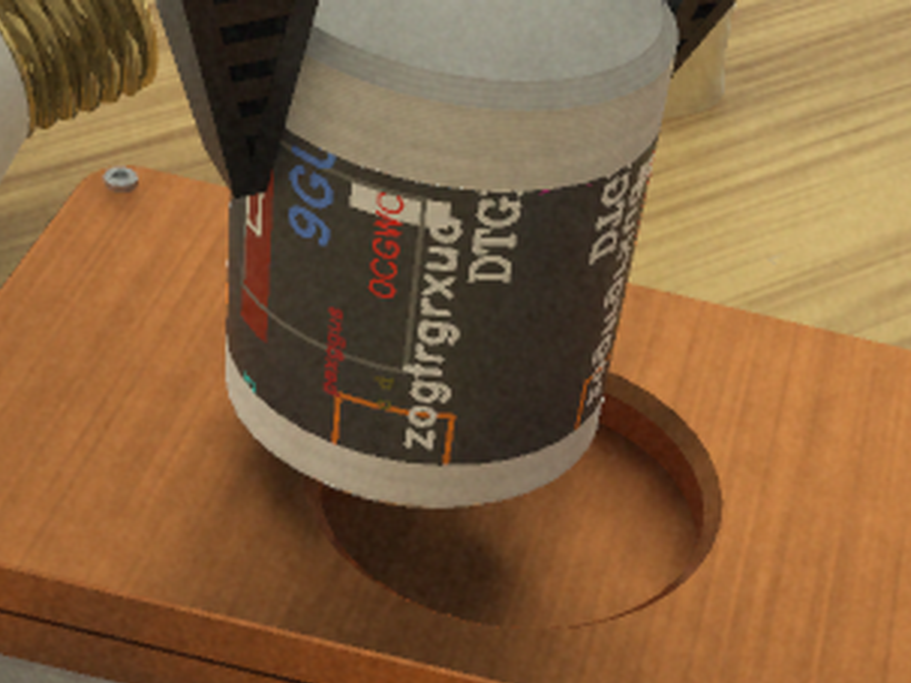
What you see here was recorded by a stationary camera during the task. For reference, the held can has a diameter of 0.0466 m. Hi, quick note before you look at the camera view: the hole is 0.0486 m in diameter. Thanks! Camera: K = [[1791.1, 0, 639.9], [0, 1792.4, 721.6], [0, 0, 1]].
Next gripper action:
Tilt the held can's tail end 2° left and 2° towards the camera, pivoting on its leading end. Shift the held can 14 mm right and 9 mm towards the camera. Then guide it straight in.
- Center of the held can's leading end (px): (414, 397)
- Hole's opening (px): (515, 477)
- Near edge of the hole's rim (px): (506, 615)
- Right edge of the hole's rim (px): (706, 498)
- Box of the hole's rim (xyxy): [319, 355, 706, 616]
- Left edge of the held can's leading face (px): (243, 372)
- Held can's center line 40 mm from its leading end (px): (449, 104)
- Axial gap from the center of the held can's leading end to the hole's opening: 3 mm
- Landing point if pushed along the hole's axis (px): (412, 418)
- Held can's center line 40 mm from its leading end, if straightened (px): (434, 110)
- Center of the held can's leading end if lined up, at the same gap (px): (518, 456)
